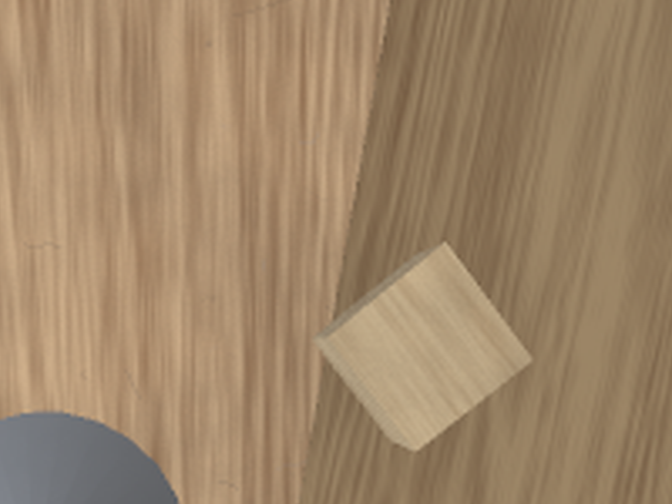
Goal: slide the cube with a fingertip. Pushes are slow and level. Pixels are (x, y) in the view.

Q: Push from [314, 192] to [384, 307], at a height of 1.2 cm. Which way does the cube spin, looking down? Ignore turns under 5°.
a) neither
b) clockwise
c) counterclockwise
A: a
